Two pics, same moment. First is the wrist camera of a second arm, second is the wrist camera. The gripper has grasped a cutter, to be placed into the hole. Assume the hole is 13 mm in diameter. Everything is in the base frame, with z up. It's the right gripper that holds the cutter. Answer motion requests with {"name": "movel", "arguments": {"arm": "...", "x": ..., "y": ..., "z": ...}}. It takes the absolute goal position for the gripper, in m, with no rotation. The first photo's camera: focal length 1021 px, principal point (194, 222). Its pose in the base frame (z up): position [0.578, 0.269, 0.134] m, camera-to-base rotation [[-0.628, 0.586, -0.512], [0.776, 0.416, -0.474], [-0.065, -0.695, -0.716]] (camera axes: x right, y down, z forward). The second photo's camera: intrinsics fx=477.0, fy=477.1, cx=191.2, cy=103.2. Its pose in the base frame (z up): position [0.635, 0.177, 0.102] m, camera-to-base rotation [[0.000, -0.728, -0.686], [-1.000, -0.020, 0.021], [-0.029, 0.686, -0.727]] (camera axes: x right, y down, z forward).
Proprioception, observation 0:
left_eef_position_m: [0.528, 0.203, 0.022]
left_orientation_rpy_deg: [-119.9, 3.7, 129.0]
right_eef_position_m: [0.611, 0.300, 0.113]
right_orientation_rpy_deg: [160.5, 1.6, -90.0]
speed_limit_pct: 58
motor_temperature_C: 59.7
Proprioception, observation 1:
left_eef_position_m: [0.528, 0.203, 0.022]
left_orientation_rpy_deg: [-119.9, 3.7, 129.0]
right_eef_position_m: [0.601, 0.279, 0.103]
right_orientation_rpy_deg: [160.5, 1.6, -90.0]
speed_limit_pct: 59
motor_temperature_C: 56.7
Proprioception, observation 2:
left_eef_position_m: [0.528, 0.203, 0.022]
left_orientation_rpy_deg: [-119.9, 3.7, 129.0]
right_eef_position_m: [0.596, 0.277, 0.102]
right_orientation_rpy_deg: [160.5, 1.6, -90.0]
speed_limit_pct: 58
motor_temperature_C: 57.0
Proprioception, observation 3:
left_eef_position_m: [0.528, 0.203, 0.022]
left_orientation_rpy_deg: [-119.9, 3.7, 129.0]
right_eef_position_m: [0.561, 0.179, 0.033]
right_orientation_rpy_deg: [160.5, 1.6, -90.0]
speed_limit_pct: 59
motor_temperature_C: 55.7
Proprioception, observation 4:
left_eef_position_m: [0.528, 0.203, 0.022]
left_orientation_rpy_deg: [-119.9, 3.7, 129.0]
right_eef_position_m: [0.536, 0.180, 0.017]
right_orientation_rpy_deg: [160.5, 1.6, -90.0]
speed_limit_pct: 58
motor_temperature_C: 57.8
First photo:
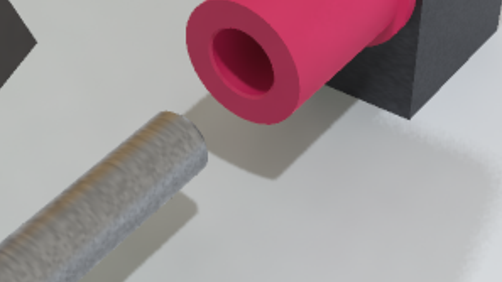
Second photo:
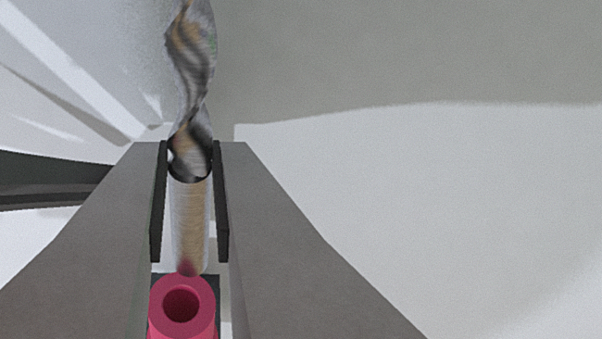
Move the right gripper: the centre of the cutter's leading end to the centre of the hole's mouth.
{"name": "movel", "arguments": {"arm": "right", "x": 0.523, "y": 0.183, "z": 0.026}}
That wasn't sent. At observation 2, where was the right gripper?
[0.596, 0.277, 0.102]
